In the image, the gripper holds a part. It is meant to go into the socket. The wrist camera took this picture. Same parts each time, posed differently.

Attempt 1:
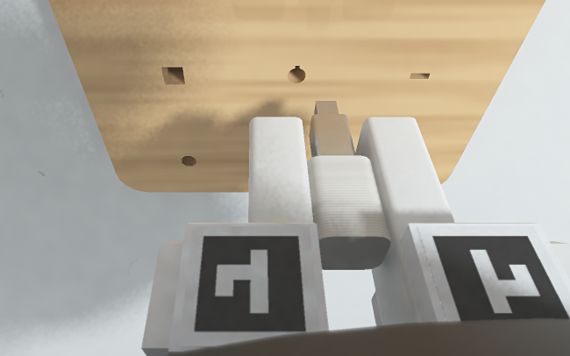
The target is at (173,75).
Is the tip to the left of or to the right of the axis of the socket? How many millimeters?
right, 32.0 mm
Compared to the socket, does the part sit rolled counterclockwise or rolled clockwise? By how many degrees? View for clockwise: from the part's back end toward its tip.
0.0°
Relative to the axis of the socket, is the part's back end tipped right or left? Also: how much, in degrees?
0.0°
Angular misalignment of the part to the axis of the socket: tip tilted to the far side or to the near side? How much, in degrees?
0.0°
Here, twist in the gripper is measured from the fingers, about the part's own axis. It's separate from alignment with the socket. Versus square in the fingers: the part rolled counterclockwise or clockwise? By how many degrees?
0.0°
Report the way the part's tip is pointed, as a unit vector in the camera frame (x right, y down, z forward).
[0.00, -0.75, 0.66]

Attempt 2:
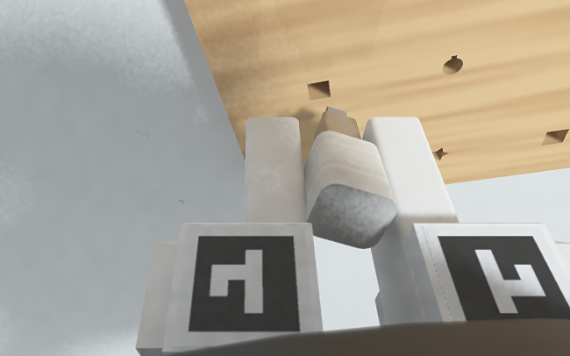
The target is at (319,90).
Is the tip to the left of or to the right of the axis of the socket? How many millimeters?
right, 1.9 mm
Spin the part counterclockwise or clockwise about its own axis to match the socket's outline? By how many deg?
counterclockwise, 28.0°
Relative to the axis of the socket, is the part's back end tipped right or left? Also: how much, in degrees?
left, 0.6°
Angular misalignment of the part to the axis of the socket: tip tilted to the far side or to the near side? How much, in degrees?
far side, 19.0°
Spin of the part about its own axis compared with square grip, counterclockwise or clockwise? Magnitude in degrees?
clockwise, 15.8°
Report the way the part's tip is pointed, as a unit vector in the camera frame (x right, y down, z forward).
[0.09, -0.53, 0.84]
